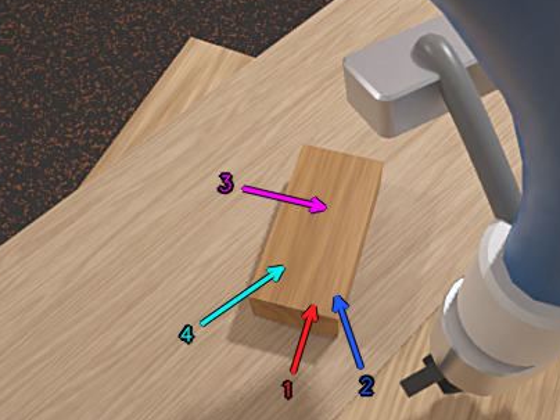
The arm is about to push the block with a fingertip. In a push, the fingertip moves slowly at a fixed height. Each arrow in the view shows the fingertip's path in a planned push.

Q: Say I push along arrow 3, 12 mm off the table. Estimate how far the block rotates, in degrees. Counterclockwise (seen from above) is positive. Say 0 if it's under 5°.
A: -35
